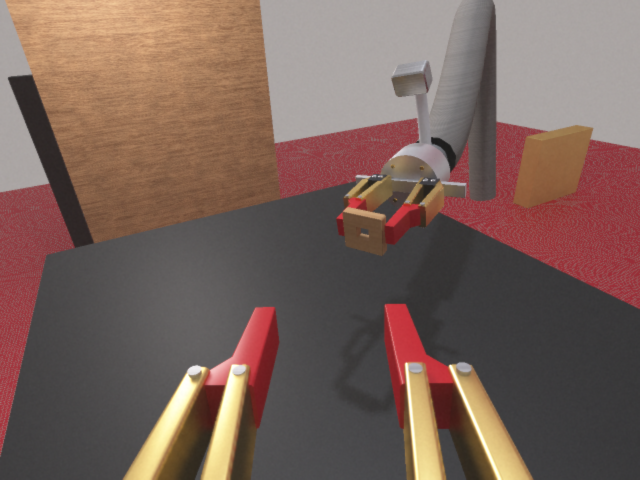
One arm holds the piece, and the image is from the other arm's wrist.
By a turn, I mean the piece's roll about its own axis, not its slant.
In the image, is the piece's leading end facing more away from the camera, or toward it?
Toward
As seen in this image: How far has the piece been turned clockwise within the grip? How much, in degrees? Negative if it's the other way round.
4
